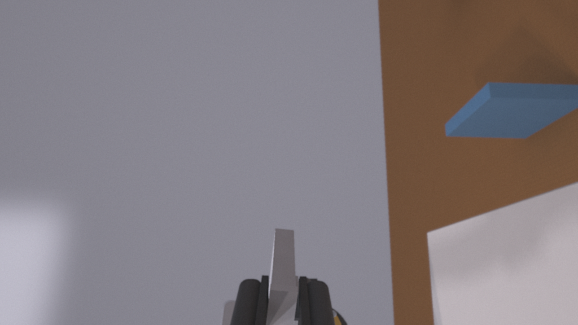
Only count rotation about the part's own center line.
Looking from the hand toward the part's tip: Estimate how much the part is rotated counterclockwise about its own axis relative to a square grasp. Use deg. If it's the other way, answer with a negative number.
-5

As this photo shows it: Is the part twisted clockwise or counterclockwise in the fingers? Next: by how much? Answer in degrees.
clockwise, 5°

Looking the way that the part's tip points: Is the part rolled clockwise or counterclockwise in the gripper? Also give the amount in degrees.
clockwise, 5°
